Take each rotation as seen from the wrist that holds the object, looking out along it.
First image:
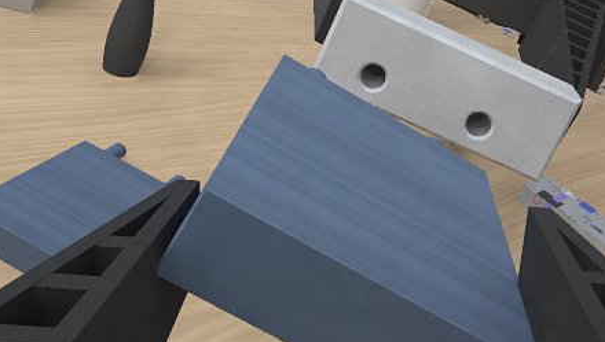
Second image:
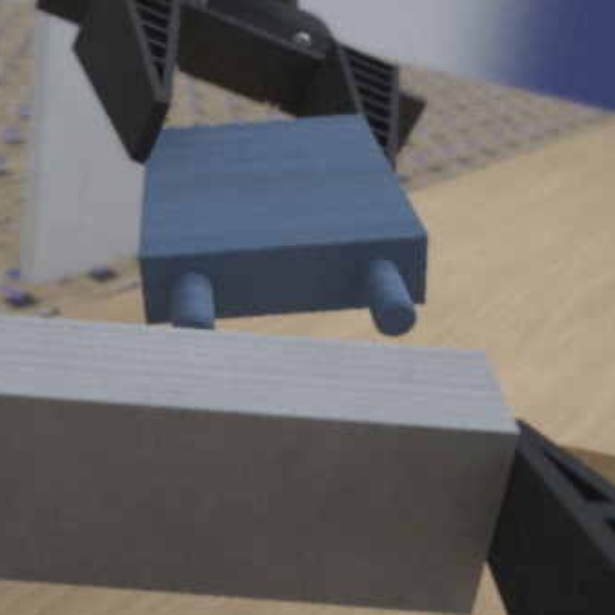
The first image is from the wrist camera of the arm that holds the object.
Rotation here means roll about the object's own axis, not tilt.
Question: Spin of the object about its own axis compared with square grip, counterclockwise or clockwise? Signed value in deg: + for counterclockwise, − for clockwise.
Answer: -27
